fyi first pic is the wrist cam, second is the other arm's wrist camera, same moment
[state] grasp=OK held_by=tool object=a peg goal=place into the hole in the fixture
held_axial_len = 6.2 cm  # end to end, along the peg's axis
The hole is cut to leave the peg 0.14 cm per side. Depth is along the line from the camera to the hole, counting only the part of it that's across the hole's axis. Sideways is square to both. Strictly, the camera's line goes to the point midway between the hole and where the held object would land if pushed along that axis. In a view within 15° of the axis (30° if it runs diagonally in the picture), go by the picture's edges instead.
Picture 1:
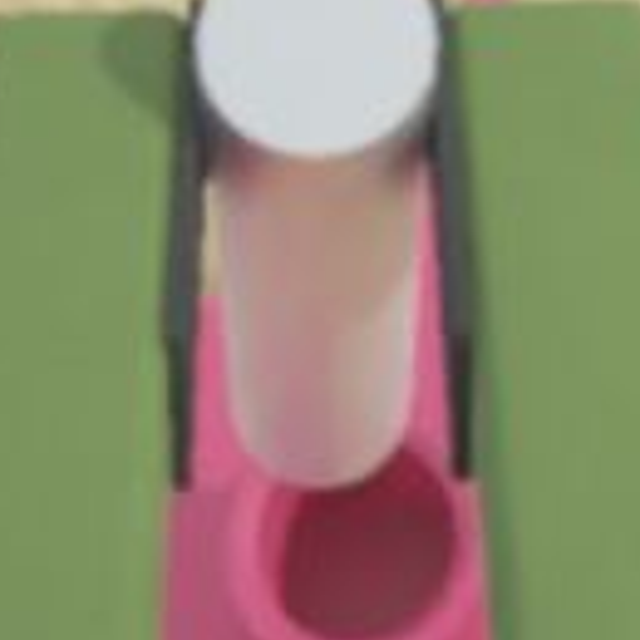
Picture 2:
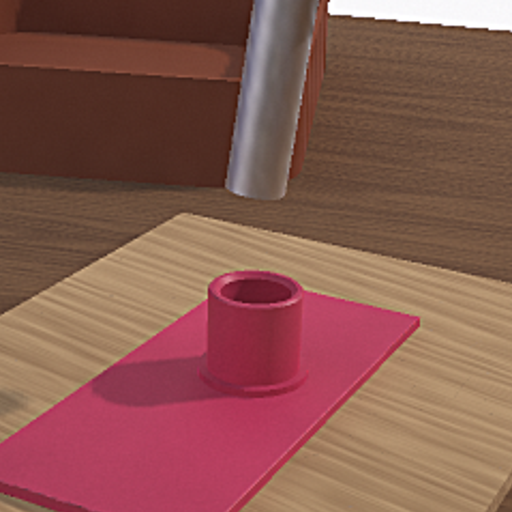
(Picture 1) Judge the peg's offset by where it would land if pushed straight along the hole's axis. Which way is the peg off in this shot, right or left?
It's off to the right.

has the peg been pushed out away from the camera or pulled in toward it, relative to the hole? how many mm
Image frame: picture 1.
pushed out away from the camera, 4 mm

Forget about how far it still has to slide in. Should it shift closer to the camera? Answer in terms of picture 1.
Yes

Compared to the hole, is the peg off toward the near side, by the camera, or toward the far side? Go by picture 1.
Toward the far side, 4 mm.

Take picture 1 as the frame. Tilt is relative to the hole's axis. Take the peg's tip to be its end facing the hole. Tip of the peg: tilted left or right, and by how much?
Left by 7°
